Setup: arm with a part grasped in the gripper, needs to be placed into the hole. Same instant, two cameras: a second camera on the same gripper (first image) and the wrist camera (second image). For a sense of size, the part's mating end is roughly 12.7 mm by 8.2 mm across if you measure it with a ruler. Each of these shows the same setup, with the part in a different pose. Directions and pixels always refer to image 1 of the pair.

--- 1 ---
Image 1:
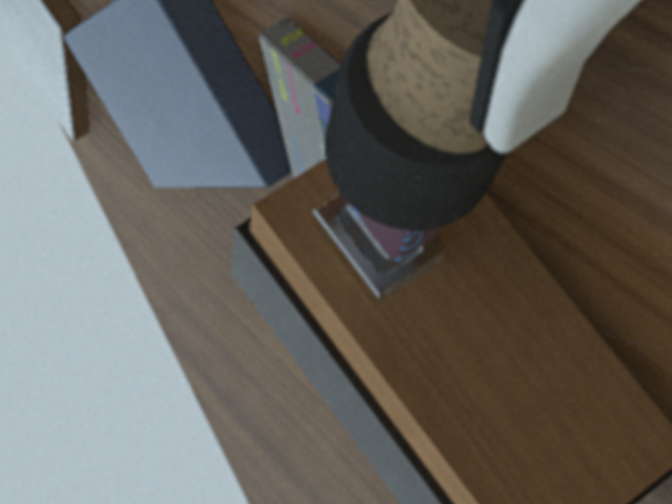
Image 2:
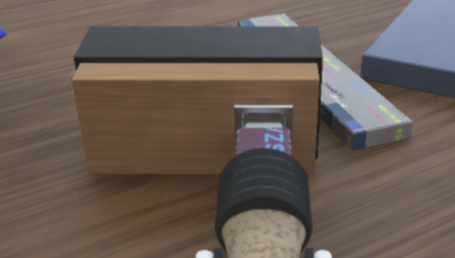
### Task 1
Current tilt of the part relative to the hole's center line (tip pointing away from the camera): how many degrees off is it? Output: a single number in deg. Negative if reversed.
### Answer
0

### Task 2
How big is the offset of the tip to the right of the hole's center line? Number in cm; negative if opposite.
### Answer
0.00

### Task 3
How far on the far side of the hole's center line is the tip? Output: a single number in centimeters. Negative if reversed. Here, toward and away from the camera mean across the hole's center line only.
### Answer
0.00

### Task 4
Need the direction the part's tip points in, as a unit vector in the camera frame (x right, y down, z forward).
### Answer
[-0.11, 0.33, 0.94]

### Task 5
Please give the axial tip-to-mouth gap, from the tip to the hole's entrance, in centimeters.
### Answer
0.44 cm

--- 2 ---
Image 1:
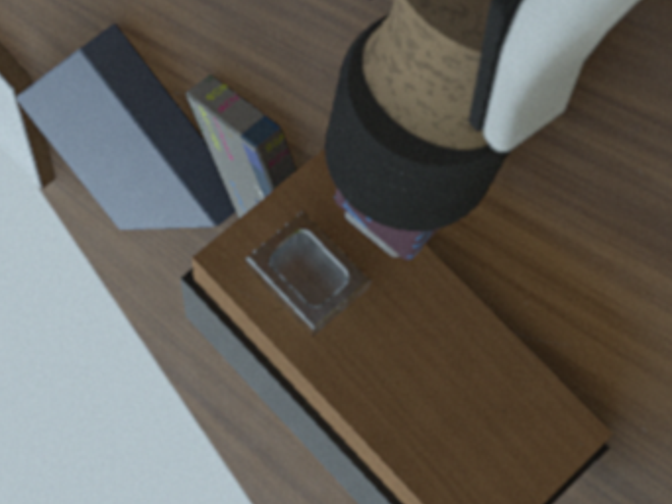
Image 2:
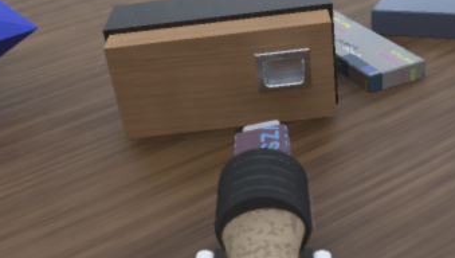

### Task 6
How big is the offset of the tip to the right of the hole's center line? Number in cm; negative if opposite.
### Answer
1.22

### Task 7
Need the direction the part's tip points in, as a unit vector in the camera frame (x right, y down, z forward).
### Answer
[-0.11, 0.33, 0.94]

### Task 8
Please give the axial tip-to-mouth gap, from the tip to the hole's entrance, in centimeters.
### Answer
3.02 cm

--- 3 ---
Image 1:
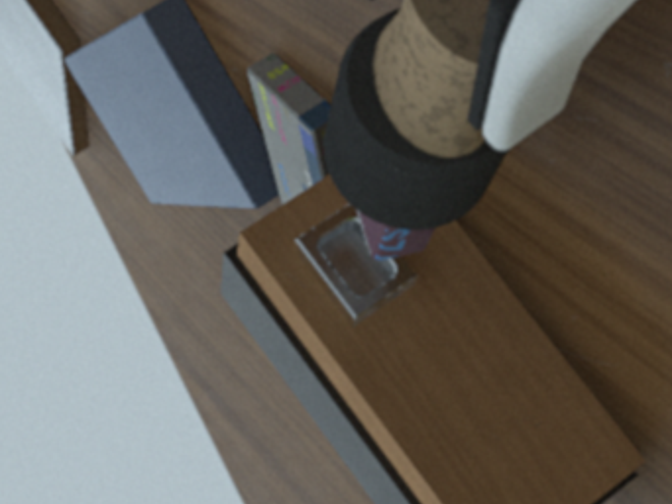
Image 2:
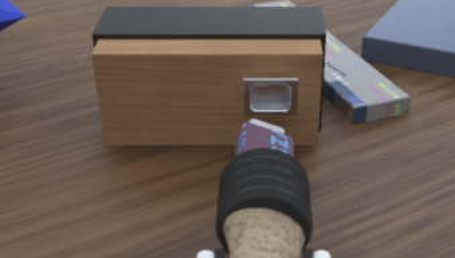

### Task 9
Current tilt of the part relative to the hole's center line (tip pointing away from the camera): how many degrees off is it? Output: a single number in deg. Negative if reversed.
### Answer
0

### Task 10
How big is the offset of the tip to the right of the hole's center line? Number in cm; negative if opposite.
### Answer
0.23

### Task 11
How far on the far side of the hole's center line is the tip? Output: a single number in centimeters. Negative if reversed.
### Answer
-0.10

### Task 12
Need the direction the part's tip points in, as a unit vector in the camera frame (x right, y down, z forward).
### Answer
[-0.11, 0.33, 0.94]

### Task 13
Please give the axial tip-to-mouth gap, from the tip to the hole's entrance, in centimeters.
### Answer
2.46 cm

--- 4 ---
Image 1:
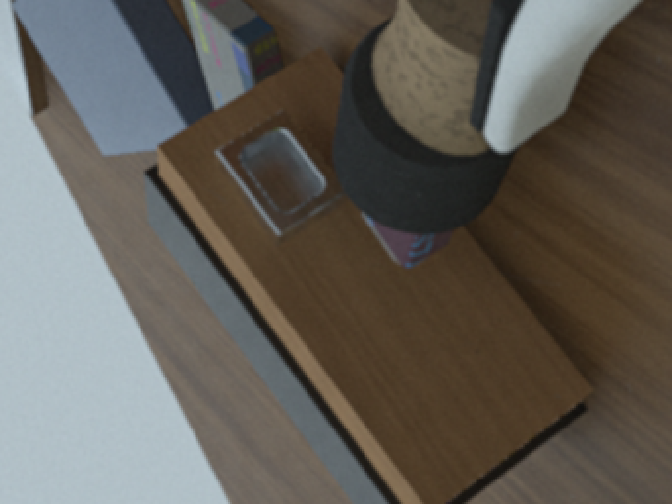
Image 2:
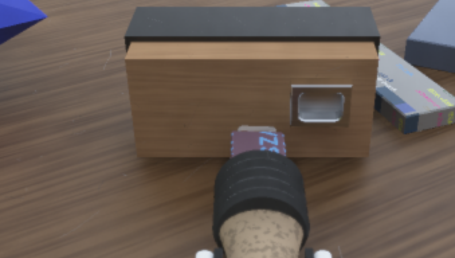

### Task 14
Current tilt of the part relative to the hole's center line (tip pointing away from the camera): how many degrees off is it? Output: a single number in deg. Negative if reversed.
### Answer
0

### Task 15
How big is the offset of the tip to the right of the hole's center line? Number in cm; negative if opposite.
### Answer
2.28

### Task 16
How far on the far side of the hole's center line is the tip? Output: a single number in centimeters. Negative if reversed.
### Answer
-0.61

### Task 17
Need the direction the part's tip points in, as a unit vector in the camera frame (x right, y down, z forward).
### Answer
[-0.07, 0.35, 0.93]

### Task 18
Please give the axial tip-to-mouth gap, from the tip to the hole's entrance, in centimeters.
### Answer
0.29 cm

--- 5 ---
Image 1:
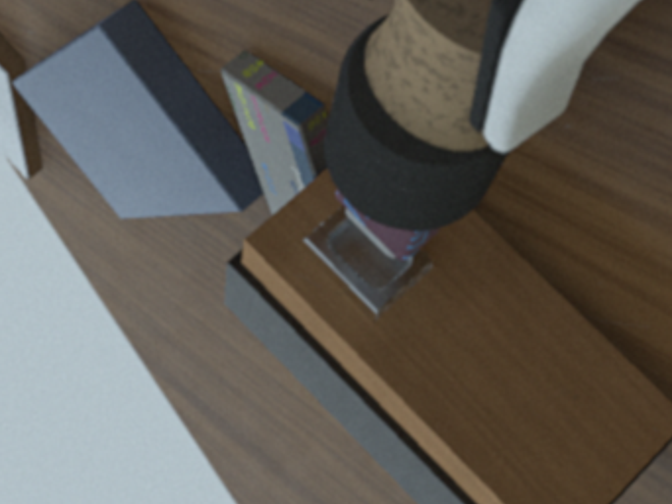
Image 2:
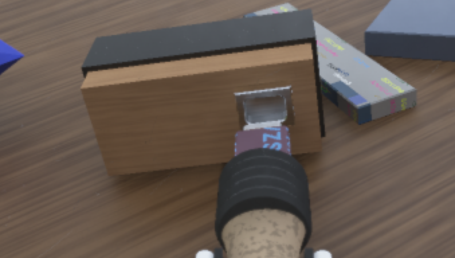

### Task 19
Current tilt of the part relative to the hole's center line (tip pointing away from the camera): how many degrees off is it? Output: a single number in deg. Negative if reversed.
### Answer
0

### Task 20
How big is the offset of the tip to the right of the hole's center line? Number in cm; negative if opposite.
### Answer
0.07

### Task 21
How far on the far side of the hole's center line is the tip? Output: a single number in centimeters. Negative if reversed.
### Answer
-0.02

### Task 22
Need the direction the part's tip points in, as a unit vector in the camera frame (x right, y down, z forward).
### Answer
[-0.11, 0.33, 0.94]

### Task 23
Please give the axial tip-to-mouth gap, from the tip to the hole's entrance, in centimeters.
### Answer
1.57 cm

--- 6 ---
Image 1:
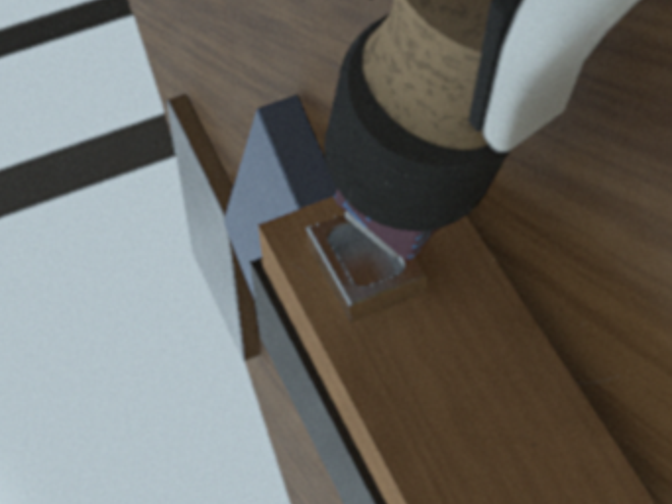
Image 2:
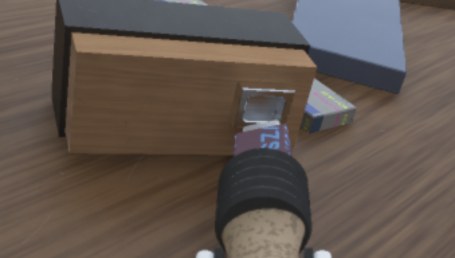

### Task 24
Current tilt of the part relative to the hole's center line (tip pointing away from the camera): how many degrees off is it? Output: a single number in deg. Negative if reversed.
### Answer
17

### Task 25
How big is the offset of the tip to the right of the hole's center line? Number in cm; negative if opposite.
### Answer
0.34

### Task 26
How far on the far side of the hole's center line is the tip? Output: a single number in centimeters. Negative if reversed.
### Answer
-0.32

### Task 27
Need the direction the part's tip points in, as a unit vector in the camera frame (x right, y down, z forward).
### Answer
[-0.11, 0.33, 0.94]

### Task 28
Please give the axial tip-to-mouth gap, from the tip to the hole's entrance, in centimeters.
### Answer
1.27 cm
